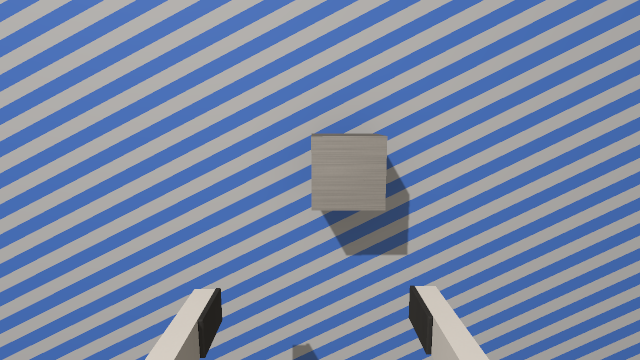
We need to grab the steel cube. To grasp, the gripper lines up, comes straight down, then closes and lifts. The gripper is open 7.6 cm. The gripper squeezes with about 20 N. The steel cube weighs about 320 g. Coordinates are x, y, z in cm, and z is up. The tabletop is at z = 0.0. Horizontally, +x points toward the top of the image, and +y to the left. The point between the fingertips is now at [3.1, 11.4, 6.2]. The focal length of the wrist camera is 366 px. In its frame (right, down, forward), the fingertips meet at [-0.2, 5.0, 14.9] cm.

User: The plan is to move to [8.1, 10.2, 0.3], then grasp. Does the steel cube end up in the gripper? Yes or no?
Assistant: Yes

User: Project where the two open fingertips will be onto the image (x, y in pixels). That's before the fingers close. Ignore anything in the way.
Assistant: [266, 164] and [406, 163]

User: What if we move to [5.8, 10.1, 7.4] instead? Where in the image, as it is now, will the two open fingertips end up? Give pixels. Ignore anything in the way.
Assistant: [247, 251] and [457, 248]

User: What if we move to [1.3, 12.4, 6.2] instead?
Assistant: [198, 344] and [382, 342]
